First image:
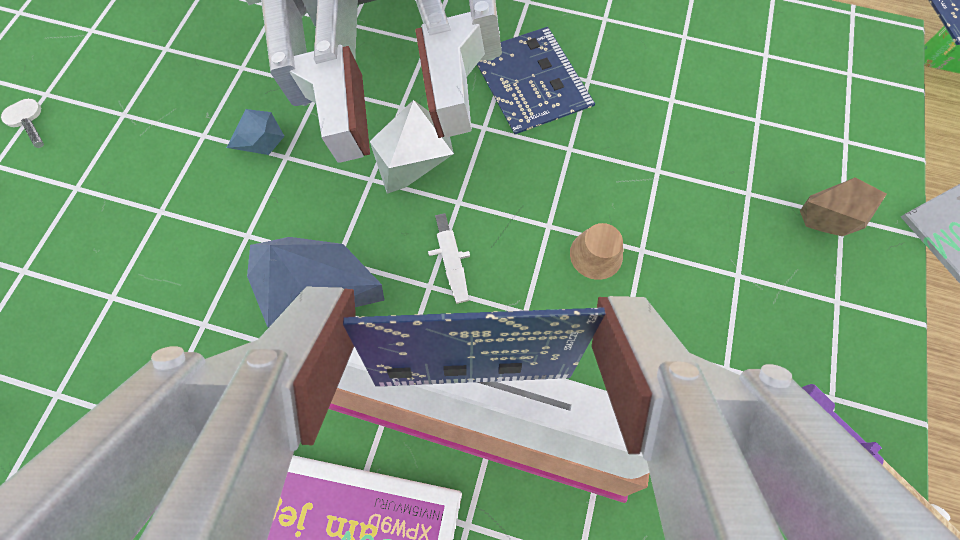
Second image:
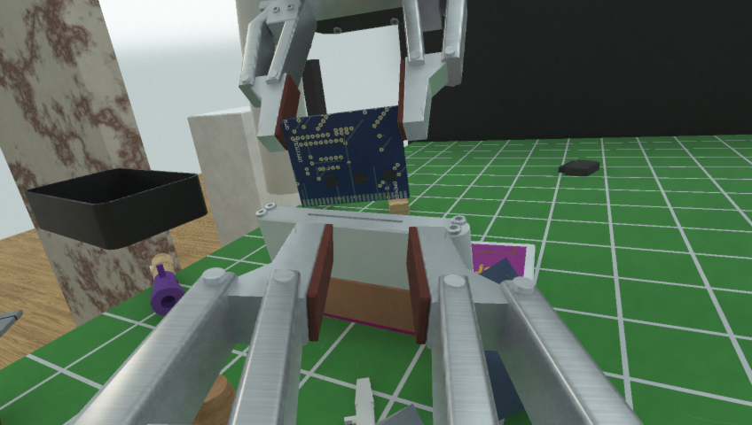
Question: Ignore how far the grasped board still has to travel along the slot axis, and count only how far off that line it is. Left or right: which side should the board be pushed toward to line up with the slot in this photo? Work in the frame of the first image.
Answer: right

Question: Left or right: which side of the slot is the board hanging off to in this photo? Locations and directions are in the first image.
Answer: left

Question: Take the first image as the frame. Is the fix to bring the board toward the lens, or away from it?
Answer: Away from the lens, 2.5 mm.

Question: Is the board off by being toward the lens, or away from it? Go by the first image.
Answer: Toward the lens, 2.5 mm.

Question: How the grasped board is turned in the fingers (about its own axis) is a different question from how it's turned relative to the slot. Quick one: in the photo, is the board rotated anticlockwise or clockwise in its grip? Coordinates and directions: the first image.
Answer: It's rotated anticlockwise in its grip.

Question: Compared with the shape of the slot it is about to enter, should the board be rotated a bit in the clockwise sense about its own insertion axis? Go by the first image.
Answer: Yes

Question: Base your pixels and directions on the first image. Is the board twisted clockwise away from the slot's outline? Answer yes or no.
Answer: No

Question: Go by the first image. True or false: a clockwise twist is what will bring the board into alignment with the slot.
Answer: True
